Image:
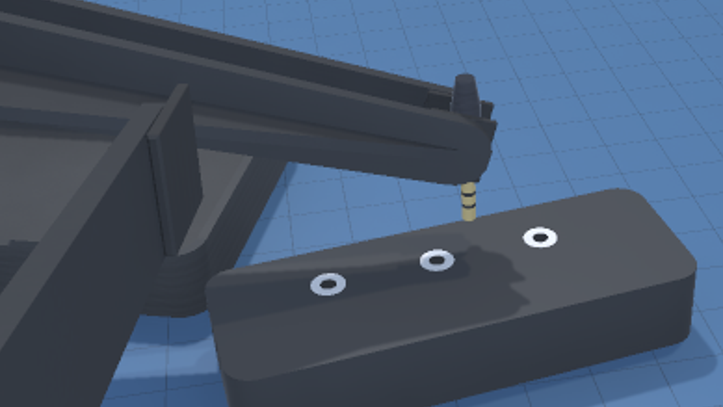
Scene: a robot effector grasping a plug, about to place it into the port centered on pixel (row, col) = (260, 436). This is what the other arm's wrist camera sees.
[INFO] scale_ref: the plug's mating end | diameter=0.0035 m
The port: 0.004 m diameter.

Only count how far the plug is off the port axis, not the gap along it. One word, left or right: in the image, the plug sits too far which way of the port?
right
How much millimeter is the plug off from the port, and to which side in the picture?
8.3 mm to the right
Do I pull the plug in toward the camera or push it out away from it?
Pull it in toward the camera, 8.0 mm.
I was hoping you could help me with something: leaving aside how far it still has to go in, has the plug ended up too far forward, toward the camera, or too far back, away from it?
back
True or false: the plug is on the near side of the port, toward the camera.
False
